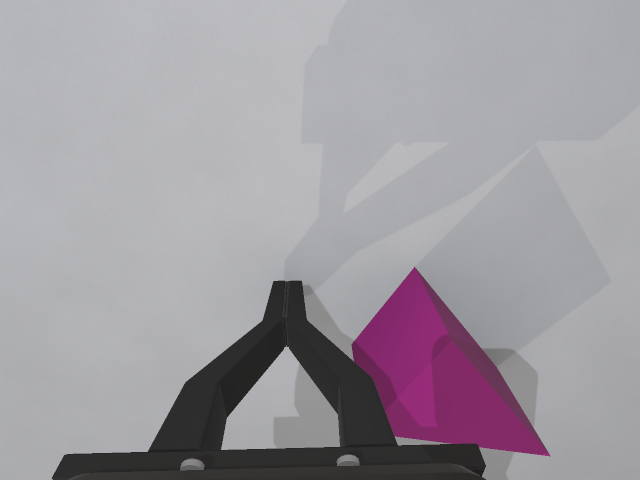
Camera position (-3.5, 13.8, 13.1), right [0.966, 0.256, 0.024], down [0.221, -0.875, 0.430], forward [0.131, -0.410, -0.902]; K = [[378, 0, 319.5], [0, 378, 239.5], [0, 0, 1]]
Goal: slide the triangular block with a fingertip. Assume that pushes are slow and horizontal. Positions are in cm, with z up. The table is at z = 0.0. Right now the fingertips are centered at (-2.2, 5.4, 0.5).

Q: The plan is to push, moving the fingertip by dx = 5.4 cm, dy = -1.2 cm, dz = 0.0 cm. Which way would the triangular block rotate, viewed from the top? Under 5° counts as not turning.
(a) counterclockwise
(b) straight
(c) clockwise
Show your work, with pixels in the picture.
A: The push goes from (288, 295) to (405, 343).
In the picture, it goes mostly right.
The center of mass is at (437, 365). Projected to the push's height, it's at (425, 335).
The push's line passes below the center of mass.
Pushing right, below the center of mass, turns it counterclockwise.
Answer: a
